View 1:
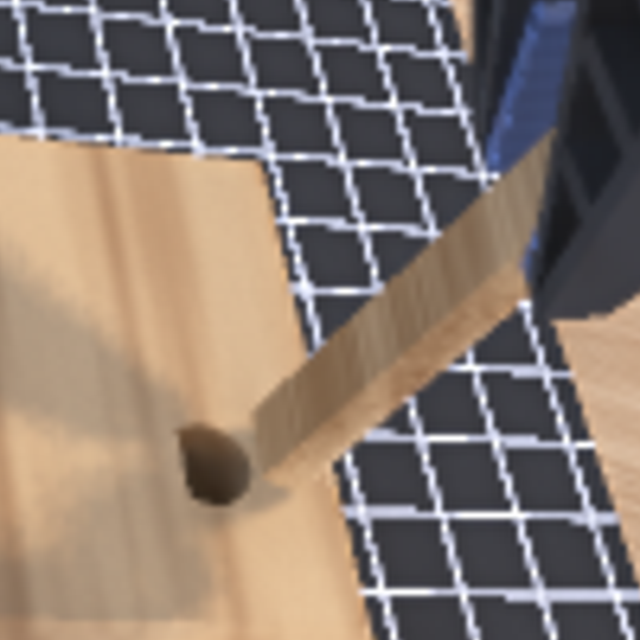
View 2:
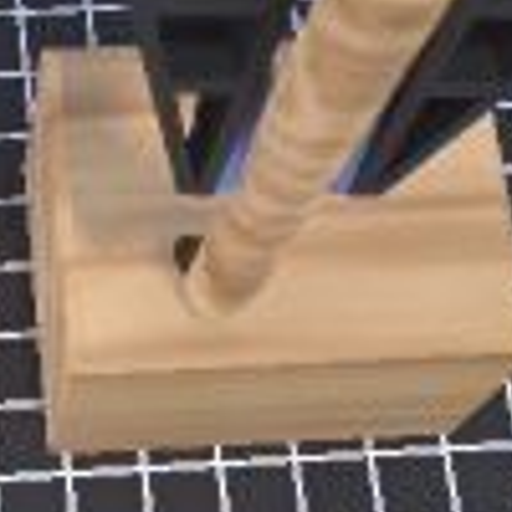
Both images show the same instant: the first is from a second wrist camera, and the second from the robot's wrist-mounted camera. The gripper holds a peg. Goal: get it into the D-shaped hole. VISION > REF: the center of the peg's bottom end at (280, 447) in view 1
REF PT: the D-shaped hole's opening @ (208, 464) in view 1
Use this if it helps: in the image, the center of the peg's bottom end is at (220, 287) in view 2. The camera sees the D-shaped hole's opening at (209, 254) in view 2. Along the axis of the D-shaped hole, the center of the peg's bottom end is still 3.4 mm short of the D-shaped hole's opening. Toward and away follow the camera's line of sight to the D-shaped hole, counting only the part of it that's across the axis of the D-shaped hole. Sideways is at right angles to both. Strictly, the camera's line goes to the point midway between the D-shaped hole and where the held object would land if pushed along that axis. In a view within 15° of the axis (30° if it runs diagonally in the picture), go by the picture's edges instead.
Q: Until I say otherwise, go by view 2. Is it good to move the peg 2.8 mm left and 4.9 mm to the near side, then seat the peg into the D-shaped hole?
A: No. That move goes the wrong way. Swing the peg's top 7° to the far side, pivoting on its tip. Move the peg 2.8 mm left and 4.9 mm to the far side. Then guide it straight in.
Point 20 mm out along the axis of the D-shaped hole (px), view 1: (300, 340)
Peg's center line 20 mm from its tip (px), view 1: (407, 334)
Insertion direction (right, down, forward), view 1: [-0.32, 0.51, 0.80]
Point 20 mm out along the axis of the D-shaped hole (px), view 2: (242, 179)
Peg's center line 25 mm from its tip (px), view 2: (257, 220)
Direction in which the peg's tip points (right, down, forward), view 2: [0.05, 0.22, 0.97]
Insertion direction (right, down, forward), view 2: [0.01, 0.33, 0.94]
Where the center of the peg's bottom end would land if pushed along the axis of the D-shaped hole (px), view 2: (215, 297)
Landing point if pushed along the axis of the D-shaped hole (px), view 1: (264, 466)
